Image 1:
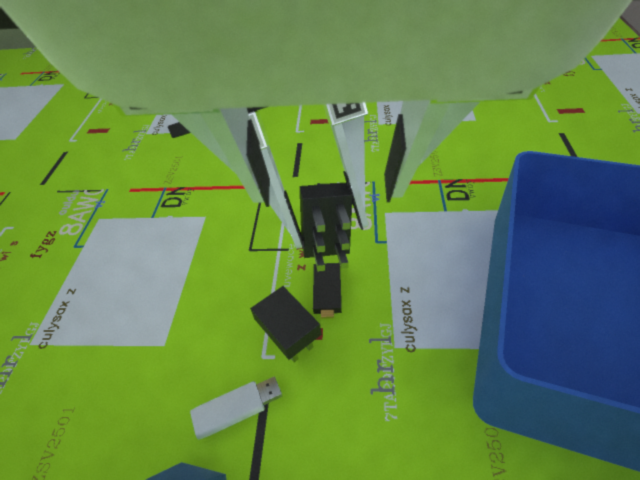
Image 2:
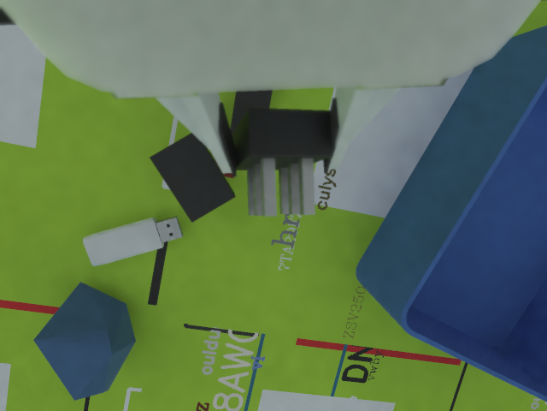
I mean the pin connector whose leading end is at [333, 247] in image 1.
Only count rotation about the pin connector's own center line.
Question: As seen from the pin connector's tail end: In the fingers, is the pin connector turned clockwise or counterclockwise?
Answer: Counterclockwise
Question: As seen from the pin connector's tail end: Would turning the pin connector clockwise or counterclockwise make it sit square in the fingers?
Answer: Clockwise
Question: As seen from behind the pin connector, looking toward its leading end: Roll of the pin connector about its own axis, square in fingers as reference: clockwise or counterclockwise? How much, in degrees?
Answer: 15° counterclockwise
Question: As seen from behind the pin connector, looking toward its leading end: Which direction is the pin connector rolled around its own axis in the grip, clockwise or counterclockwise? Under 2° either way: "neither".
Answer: Counterclockwise
